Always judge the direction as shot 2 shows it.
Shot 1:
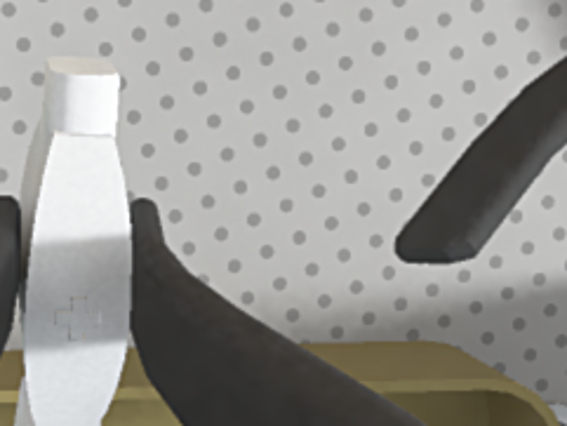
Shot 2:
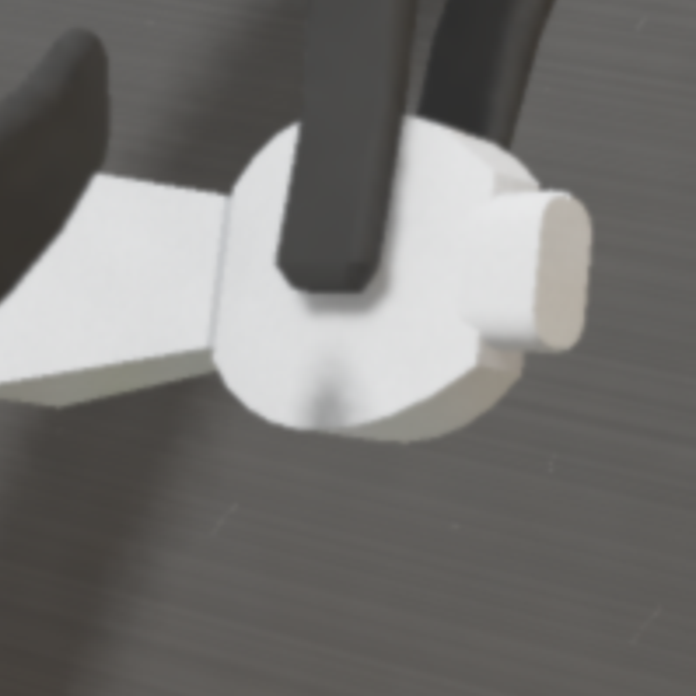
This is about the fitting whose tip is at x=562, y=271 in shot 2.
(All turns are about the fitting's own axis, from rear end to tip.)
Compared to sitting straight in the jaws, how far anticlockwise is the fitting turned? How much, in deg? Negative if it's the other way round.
4
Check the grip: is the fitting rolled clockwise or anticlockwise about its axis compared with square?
Anticlockwise
